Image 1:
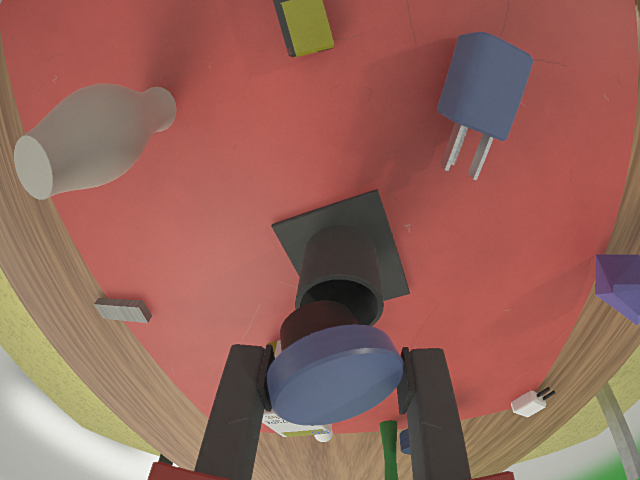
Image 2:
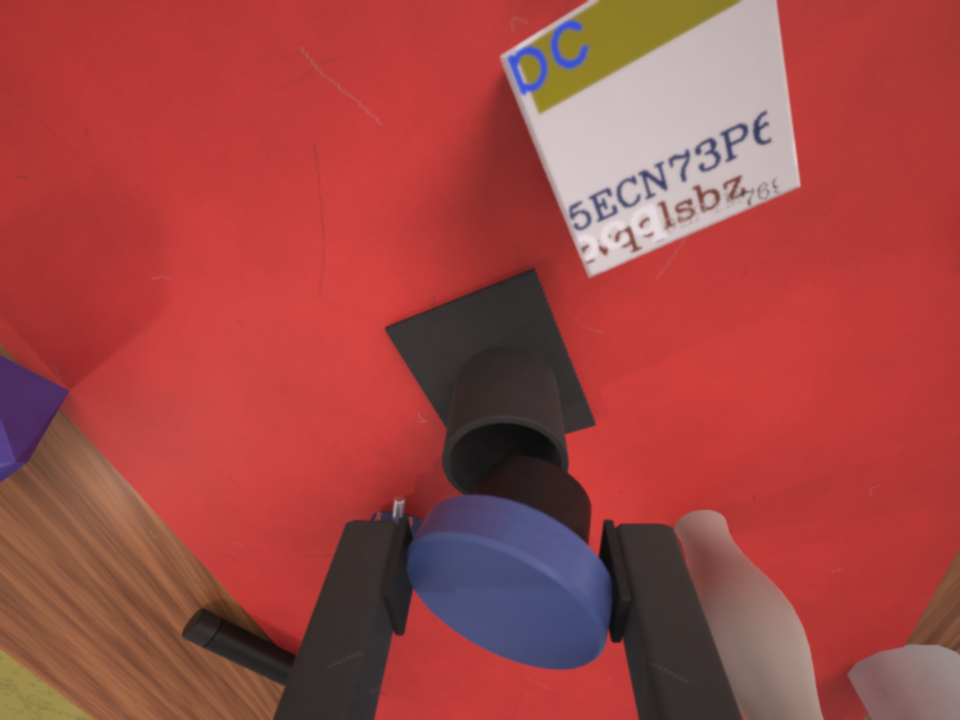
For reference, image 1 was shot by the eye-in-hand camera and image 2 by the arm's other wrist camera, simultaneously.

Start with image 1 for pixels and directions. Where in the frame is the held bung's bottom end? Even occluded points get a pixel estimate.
[317, 328]
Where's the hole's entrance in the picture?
[339, 309]
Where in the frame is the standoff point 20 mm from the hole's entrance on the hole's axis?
[338, 348]
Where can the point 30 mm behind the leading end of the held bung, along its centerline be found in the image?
[341, 394]
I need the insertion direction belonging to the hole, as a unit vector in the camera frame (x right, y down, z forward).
[0.06, -0.54, 0.84]
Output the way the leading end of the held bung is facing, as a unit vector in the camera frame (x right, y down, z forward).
[-0.26, -0.50, 0.82]
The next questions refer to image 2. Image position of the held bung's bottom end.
[536, 497]
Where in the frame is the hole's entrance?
[504, 465]
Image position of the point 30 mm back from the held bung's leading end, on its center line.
[496, 608]
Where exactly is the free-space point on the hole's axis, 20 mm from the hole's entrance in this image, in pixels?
[504, 526]
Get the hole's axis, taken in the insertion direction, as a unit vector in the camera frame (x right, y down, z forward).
[0.06, -0.53, 0.84]
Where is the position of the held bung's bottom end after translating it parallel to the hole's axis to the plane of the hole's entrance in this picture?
[534, 466]
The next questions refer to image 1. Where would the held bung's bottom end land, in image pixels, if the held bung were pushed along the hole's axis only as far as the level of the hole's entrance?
[318, 308]
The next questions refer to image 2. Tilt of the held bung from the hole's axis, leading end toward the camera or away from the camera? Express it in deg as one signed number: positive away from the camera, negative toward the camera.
-1
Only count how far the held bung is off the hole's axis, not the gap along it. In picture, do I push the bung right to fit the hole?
No
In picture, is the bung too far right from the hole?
Yes
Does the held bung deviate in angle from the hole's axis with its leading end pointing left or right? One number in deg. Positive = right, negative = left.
19
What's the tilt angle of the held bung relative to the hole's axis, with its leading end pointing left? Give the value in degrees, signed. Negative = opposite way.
-19
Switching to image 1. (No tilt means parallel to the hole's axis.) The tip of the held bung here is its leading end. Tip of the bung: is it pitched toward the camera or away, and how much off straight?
Away, 2°
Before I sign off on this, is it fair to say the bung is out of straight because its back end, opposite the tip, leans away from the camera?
No
